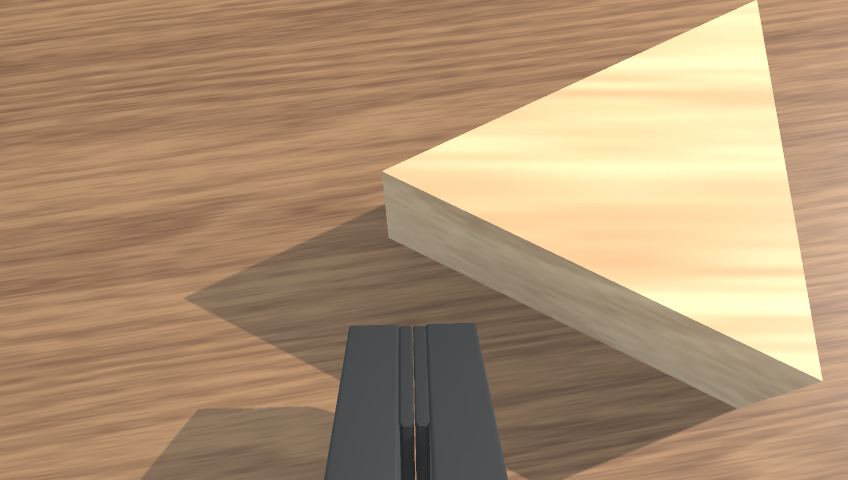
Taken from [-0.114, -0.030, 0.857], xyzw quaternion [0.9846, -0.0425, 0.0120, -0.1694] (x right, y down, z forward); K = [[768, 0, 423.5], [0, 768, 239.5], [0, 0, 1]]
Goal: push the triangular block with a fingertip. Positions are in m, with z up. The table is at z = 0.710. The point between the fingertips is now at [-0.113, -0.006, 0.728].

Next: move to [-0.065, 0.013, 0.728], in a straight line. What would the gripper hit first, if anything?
The triangular block
